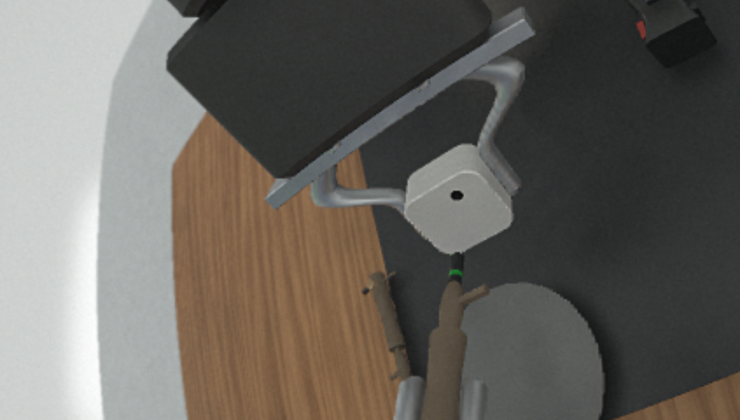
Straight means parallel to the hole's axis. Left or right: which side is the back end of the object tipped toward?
Left
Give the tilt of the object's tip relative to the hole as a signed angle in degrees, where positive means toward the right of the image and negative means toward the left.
+4.9°
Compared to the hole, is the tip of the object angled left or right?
Right.
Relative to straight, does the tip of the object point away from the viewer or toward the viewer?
away
